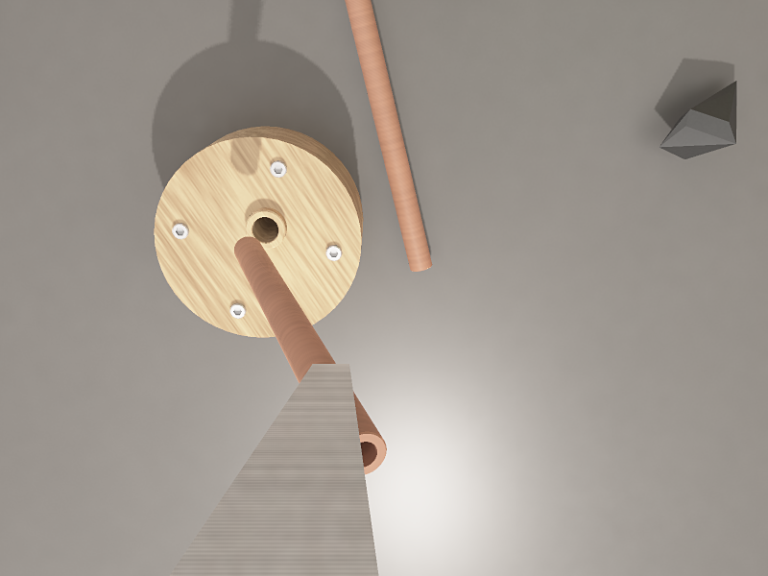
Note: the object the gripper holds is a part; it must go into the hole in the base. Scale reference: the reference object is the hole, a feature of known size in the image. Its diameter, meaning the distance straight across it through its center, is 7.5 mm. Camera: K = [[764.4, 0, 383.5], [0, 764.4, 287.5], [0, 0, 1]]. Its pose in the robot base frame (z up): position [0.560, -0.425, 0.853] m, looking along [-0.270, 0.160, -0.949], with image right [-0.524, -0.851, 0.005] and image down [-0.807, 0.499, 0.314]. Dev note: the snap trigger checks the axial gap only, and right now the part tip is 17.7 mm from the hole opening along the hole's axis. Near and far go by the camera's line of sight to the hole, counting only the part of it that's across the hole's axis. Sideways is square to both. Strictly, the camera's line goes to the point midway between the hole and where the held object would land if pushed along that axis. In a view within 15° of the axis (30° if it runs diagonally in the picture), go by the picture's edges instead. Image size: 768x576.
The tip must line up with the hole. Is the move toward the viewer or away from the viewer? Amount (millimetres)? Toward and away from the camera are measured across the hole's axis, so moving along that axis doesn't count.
2 mm toward
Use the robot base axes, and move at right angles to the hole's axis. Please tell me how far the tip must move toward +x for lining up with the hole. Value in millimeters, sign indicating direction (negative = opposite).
0
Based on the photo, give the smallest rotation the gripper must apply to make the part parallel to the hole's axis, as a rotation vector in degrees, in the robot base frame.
[-14, 12, 0]
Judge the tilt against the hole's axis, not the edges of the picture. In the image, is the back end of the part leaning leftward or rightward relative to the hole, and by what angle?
Rightward, 17°
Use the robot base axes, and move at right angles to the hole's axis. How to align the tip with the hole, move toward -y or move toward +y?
-y
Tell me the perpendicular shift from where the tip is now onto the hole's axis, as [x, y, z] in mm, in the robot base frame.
[-0.3, -2.2, 0.0]
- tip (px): (248, 249)
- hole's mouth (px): (265, 230)
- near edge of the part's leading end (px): (254, 237)
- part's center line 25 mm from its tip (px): (265, 281)
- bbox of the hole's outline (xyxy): [252, 217, 278, 242]
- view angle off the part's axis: 19 degrees
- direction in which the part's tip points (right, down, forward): [-0.32, -0.34, 0.89]
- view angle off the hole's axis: 16 degrees
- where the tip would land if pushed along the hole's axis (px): (258, 233)
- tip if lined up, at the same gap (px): (255, 246)
